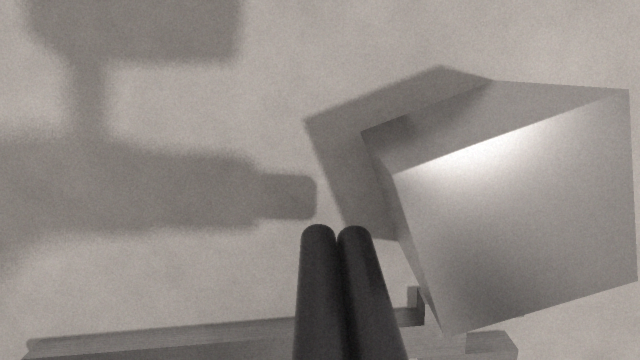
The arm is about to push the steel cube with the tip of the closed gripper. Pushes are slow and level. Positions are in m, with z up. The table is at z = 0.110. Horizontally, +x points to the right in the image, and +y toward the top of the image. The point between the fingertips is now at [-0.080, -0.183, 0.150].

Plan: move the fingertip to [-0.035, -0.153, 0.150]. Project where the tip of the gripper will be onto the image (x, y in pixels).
[478, 165]

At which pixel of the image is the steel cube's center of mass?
[473, 192]

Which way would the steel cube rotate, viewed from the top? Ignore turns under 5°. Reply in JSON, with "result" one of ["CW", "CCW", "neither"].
{"result": "CW"}

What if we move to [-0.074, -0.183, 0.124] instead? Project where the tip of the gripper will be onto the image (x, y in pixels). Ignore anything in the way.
[344, 216]
